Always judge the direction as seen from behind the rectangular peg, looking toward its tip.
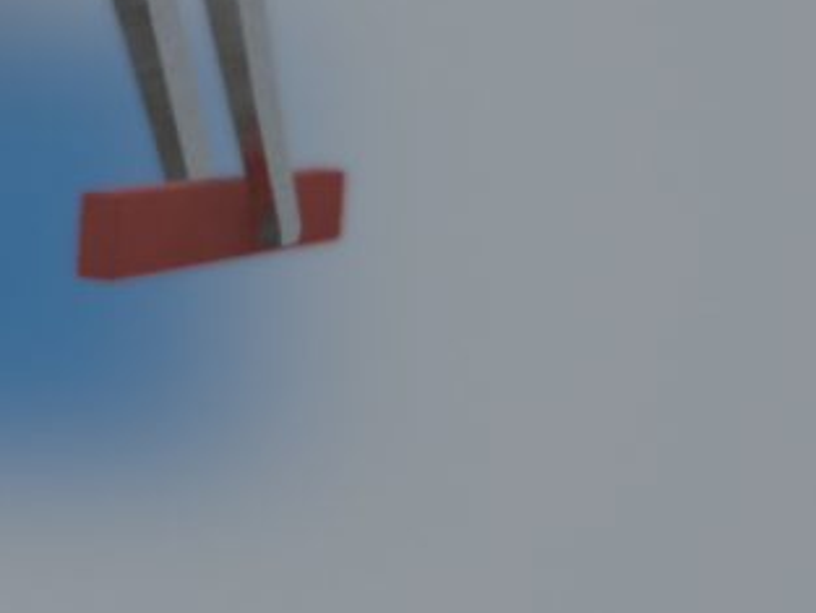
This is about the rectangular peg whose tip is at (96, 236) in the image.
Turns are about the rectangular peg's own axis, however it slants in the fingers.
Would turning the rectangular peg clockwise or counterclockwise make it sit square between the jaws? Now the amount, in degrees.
Clockwise, 17.3°
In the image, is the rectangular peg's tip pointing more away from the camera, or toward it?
Toward
